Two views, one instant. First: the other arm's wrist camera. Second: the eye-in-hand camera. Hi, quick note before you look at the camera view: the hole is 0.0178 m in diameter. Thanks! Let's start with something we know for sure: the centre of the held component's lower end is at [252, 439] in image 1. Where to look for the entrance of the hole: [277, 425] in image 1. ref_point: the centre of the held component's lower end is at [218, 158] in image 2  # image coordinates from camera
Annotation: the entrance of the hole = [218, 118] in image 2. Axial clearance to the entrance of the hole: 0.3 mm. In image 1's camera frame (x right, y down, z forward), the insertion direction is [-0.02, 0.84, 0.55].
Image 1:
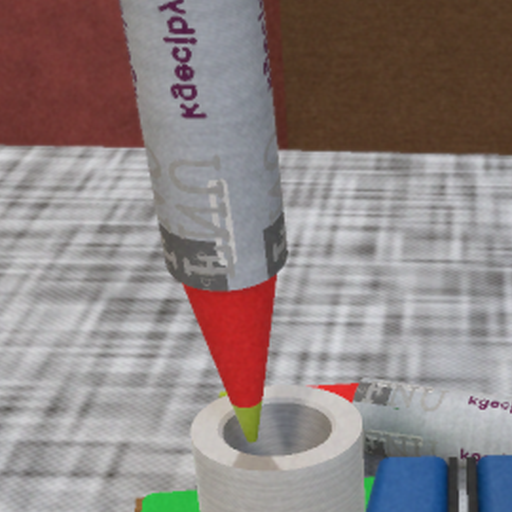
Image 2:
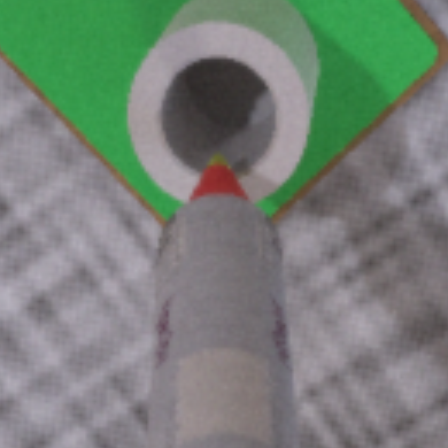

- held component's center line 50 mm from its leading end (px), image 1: [212, 154]
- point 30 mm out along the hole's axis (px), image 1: [264, 252]
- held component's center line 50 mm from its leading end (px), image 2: [220, 306]
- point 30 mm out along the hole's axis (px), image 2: [198, 166]
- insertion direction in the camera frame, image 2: [0.08, -0.50, 0.86]
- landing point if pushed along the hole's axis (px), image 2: [218, 158]
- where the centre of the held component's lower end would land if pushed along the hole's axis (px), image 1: [252, 440]

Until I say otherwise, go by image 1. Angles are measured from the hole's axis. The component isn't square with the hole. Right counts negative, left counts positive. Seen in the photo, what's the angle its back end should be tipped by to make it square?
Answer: -2°

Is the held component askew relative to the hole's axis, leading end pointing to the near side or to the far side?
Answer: far side

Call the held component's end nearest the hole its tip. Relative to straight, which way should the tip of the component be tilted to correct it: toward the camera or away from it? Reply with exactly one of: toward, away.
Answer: toward

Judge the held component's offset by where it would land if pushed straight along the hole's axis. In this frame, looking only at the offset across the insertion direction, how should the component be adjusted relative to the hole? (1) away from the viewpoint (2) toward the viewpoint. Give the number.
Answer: 1

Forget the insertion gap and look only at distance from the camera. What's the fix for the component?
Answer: Move it away from the camera.

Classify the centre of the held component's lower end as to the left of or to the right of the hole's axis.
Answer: left

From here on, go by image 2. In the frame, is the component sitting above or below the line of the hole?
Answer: Below

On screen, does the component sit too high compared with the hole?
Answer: No
